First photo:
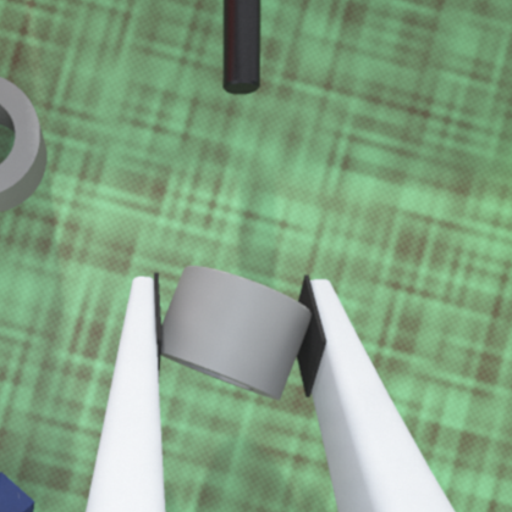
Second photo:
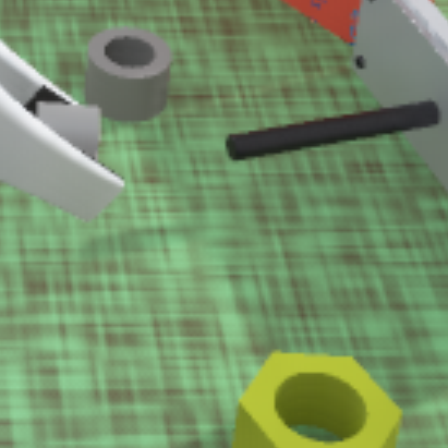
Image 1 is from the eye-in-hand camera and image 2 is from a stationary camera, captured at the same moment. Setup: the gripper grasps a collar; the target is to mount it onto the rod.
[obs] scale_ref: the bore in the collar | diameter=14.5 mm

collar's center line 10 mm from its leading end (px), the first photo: (226, 344)
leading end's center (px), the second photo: (95, 153)
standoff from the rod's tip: 38.6 mm
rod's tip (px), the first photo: (241, 88)
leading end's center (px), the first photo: (247, 291)
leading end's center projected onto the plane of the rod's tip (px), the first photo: (248, 76)
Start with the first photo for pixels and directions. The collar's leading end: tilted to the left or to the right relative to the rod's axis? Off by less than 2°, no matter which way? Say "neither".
right
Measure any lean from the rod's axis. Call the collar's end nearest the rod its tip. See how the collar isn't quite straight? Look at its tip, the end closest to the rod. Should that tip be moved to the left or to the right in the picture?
Left
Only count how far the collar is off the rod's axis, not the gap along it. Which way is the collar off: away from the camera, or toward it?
toward
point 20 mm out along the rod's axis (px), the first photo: (240, 195)
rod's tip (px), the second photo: (230, 148)
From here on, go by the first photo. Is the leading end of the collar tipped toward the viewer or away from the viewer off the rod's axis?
away
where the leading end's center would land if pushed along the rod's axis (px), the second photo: (233, 130)
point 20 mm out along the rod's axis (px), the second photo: (160, 160)
